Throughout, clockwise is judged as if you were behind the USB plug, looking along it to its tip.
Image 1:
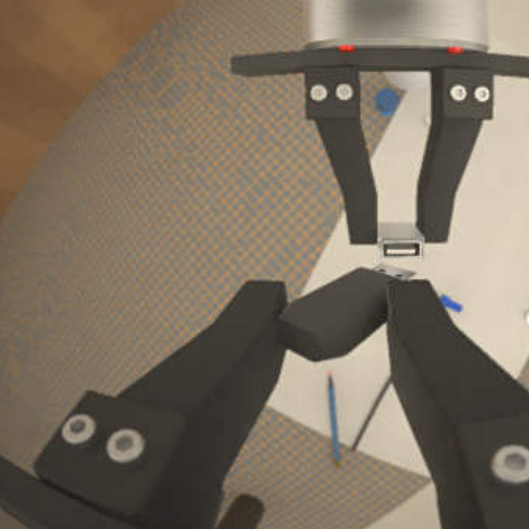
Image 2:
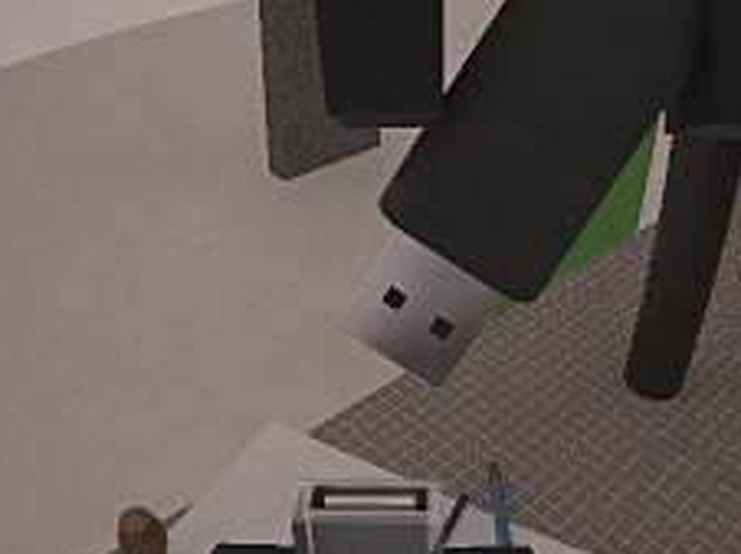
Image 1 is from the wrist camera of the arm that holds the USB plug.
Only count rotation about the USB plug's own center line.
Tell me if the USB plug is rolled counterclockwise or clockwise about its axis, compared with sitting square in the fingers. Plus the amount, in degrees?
clockwise, 6.7°
